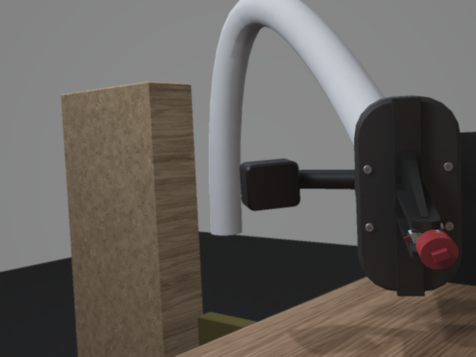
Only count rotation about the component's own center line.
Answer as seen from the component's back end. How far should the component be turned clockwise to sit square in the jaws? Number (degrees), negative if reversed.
-20
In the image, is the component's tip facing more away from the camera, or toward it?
Toward
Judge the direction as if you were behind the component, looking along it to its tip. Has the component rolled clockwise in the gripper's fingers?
Yes
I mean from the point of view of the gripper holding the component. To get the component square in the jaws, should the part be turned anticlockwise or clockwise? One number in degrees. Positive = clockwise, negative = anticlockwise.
-20
